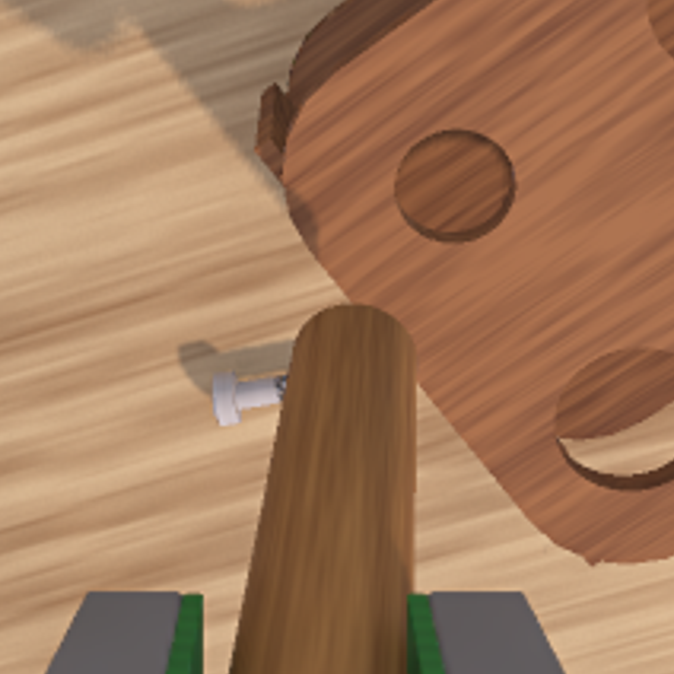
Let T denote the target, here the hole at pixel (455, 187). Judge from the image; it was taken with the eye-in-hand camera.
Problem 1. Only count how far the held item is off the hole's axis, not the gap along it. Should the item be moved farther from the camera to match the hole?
No
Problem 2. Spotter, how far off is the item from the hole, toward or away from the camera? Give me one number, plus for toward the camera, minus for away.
-15.9 mm
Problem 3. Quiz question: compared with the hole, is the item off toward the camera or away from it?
Away from it
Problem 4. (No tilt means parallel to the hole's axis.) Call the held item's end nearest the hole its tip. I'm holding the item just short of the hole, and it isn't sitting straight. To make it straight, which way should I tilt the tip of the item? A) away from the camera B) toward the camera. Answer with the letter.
A
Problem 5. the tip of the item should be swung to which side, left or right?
left
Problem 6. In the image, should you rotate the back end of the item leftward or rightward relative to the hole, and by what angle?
Rightward, 6°
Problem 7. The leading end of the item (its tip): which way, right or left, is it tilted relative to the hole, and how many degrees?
Right, 6°
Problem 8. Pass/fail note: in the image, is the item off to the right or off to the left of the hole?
Off to the left
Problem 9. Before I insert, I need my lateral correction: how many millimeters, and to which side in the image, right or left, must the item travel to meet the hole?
18.4 mm, right
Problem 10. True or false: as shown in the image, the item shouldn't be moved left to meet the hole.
True
